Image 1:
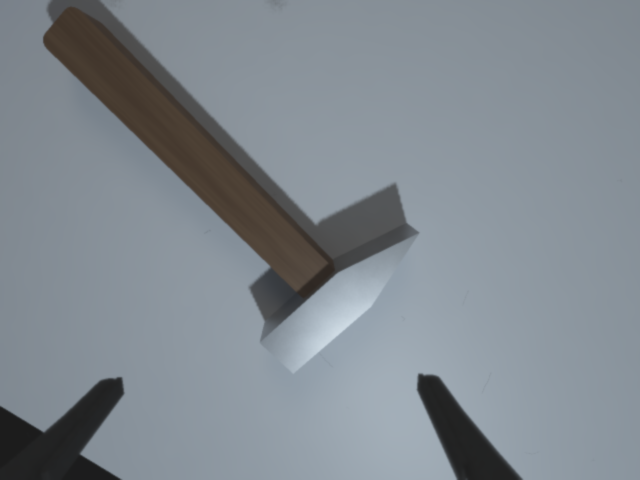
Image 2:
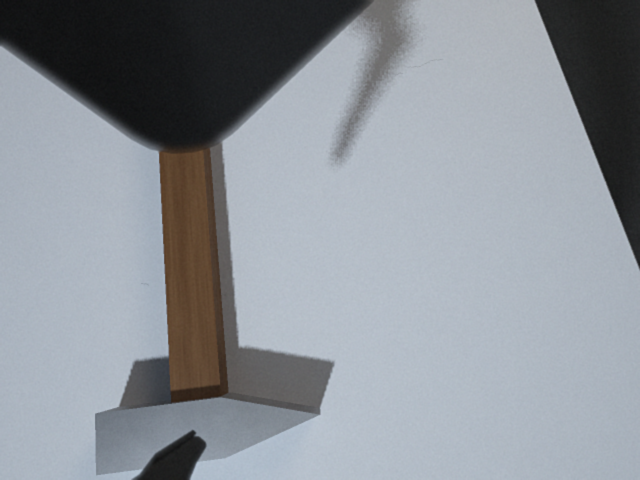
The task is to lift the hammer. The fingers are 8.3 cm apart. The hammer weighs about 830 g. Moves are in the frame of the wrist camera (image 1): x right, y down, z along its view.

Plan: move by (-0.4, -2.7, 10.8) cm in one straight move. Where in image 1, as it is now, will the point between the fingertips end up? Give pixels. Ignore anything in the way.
(289, 265)

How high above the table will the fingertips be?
5.1 cm

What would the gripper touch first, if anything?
Nothing

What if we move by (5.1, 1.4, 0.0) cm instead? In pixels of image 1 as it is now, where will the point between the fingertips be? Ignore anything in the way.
(452, 431)

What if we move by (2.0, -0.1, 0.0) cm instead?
(343, 380)
